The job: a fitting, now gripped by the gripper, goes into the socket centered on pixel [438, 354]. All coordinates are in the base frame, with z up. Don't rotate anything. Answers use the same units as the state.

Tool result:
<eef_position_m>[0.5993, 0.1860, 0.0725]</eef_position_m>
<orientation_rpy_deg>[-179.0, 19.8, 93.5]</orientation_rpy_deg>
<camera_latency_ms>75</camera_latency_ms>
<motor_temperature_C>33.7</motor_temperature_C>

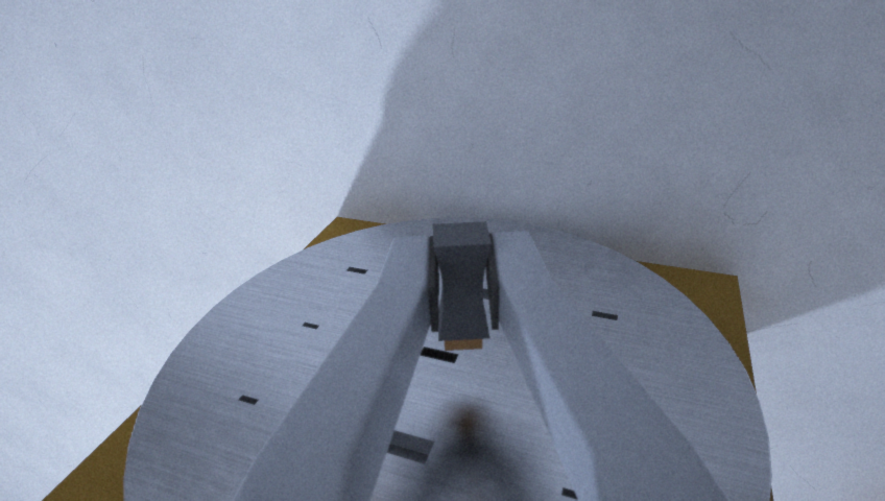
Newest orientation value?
[-179.0, 19.8, 93.5]
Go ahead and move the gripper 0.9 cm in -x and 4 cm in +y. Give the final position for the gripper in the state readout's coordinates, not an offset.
[0.5903, 0.2260, 0.0725]
